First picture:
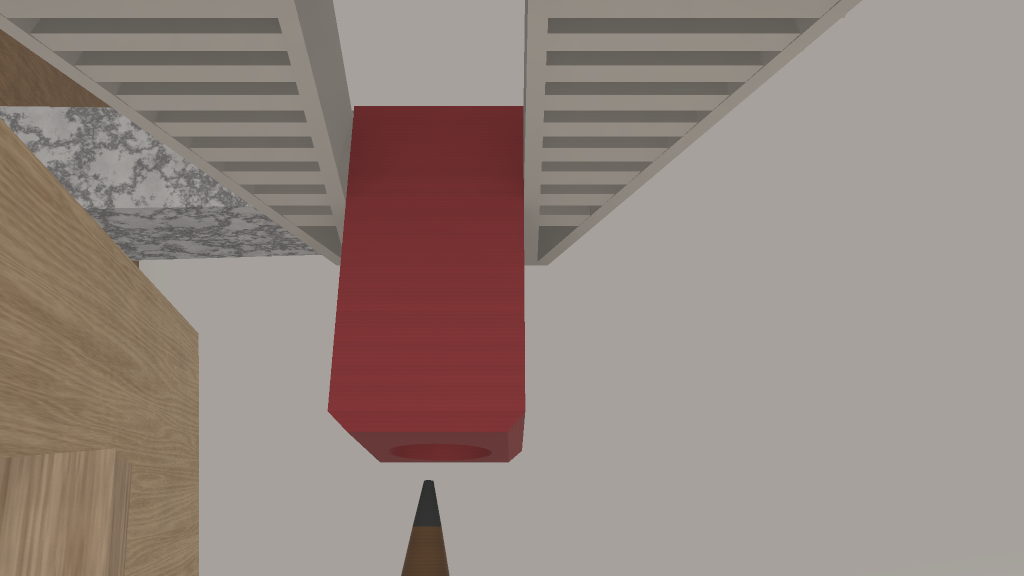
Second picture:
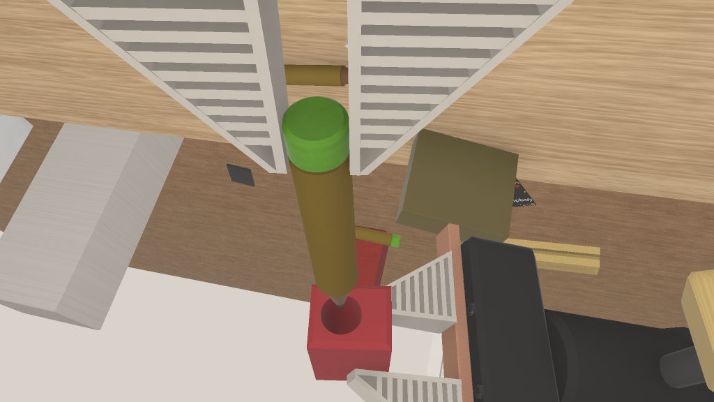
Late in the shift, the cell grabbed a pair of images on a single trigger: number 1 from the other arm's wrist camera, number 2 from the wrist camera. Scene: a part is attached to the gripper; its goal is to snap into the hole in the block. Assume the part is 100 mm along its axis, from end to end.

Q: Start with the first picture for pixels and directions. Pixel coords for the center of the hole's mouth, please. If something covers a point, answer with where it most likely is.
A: [440, 452]

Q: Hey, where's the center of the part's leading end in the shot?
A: [428, 480]

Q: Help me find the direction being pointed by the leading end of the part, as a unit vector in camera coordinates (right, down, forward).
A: [0.00, -0.94, 0.35]

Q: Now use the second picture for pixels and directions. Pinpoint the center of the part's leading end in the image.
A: [340, 306]

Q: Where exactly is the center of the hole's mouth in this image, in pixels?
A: [341, 314]

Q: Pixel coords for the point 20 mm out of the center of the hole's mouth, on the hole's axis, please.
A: [339, 292]

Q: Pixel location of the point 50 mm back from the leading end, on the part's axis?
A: [331, 238]

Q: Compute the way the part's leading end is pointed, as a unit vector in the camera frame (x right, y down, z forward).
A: [0.03, 0.54, 0.84]

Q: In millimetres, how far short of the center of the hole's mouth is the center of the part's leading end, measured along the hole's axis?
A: 3.9 mm

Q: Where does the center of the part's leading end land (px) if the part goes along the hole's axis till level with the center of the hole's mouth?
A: [340, 310]

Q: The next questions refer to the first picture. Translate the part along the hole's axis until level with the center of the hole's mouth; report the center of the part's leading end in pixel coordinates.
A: [429, 452]

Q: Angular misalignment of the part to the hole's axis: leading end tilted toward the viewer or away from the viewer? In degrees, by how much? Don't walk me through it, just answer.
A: Toward, 1 deg

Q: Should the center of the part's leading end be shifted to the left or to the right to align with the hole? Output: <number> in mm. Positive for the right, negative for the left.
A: +1.4

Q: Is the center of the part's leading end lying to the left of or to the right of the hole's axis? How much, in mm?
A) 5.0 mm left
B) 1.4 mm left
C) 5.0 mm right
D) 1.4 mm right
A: B
